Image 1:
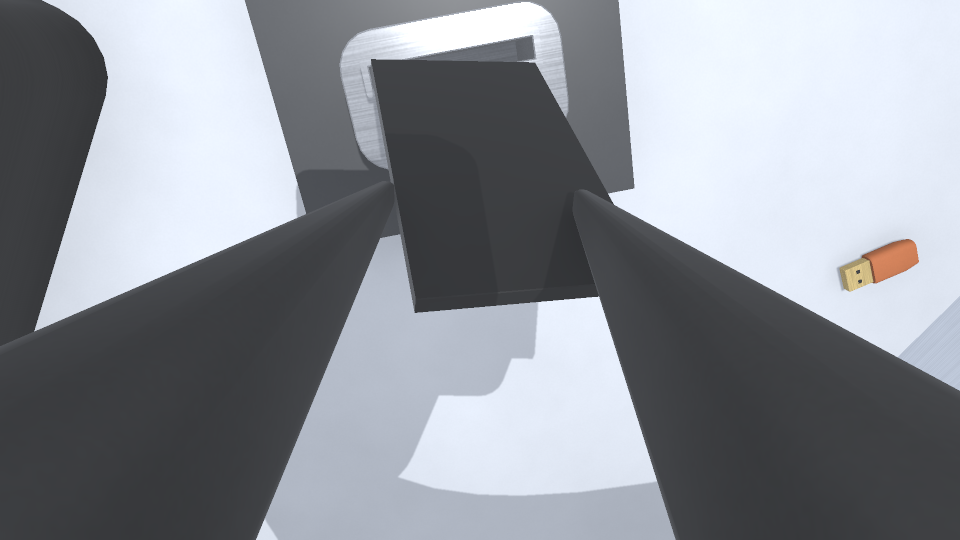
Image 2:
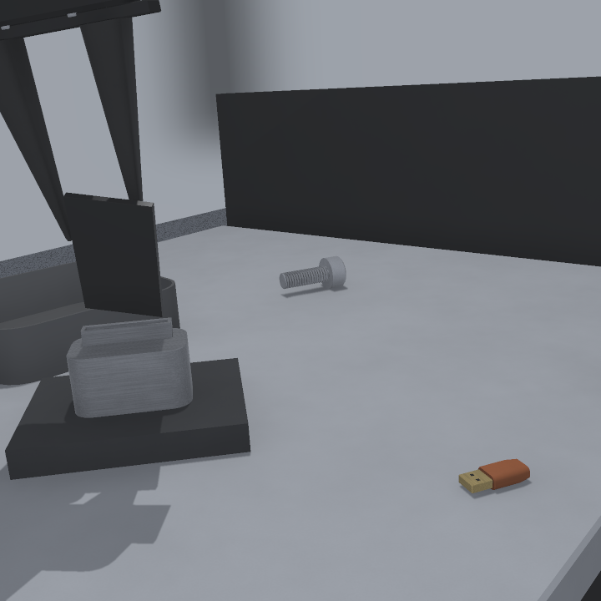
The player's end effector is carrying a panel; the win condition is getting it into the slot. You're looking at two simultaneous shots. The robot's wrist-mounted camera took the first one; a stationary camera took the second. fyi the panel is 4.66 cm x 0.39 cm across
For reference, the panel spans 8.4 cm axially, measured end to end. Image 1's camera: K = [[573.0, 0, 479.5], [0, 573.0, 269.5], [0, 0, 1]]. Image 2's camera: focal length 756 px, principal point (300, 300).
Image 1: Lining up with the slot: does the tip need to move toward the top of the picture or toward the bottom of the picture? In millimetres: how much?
1.3 mm up
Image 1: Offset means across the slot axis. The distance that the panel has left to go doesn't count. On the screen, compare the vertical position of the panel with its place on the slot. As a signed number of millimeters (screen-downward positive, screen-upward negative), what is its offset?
+1.3 mm
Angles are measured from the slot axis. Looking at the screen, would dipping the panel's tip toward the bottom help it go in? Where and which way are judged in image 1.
Yes
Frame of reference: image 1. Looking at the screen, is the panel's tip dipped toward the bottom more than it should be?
No
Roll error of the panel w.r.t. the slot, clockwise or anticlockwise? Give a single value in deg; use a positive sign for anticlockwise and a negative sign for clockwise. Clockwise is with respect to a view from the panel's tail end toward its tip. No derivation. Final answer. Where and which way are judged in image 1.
-13
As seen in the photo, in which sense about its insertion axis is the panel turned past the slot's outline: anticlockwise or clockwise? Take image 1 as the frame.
clockwise
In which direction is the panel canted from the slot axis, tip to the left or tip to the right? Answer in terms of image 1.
Left
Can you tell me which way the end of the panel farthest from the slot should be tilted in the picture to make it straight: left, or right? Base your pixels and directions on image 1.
Left
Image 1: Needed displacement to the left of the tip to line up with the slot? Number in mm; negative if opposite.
0.3
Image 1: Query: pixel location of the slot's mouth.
(452, 62)
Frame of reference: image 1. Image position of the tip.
(455, 67)
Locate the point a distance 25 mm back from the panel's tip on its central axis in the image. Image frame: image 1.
(473, 117)
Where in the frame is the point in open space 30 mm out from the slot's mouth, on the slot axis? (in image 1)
(458, 60)
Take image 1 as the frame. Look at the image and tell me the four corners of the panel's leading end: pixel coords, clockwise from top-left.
(370, 58), (534, 62), (532, 74), (370, 72)
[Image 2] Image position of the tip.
(124, 310)
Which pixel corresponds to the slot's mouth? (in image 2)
(126, 324)
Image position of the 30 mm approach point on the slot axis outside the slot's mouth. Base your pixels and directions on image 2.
(120, 276)
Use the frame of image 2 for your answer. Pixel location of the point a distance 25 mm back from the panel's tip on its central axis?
(120, 280)
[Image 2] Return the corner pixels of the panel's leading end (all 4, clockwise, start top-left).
(87, 303), (163, 312), (162, 317), (85, 308)
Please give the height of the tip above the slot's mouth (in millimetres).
9.2
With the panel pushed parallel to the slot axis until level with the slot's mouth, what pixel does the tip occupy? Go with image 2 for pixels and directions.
(126, 325)
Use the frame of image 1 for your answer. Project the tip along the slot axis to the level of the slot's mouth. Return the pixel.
(453, 67)
